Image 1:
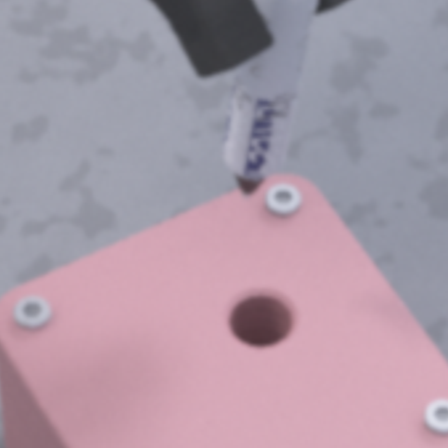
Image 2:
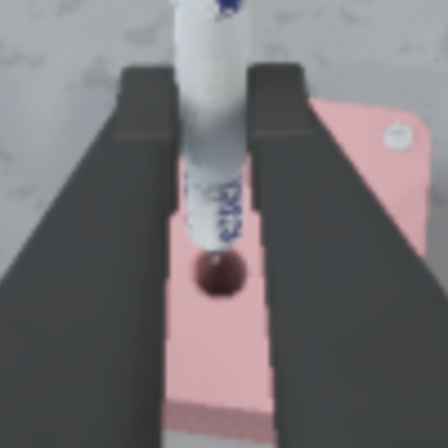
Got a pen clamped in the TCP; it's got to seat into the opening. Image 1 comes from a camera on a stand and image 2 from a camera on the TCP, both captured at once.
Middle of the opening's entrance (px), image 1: (260, 317)
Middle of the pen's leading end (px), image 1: (245, 197)
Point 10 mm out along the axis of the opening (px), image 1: (261, 271)
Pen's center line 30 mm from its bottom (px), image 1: (270, 64)
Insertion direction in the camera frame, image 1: [-0.01, 0.61, 0.79]
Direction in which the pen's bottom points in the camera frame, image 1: [-0.10, 0.50, 0.86]
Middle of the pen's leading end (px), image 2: (215, 259)
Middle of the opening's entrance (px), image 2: (221, 270)
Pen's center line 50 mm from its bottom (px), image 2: (212, 59)
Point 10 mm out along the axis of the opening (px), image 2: (220, 252)
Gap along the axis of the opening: 20.4 mm
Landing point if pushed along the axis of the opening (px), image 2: (216, 297)
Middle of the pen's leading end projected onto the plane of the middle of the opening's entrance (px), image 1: (245, 294)
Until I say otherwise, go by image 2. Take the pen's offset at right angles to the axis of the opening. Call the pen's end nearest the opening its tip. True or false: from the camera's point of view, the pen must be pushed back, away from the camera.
True
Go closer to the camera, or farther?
Farther.
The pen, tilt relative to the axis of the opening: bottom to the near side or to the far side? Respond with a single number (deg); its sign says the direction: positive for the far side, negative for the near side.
-9
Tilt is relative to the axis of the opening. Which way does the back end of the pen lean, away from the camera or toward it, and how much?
Away from the camera, 9 degrees.
